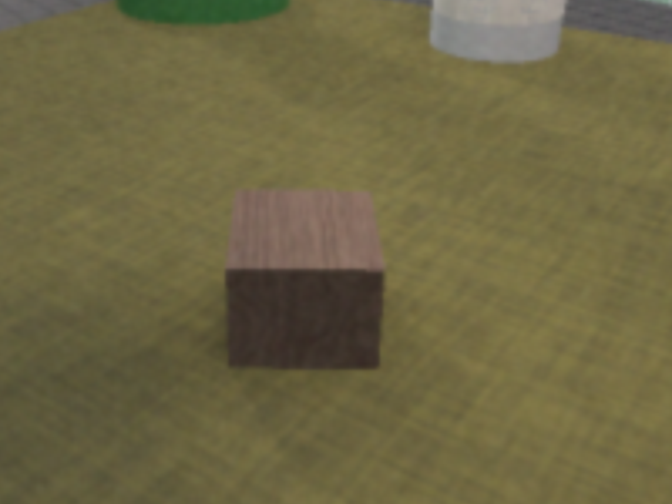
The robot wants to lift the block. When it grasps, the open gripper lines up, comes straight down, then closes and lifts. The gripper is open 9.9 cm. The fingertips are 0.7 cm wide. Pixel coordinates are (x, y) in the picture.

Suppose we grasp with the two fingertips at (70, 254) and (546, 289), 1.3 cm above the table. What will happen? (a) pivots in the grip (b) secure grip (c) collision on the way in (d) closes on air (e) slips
b
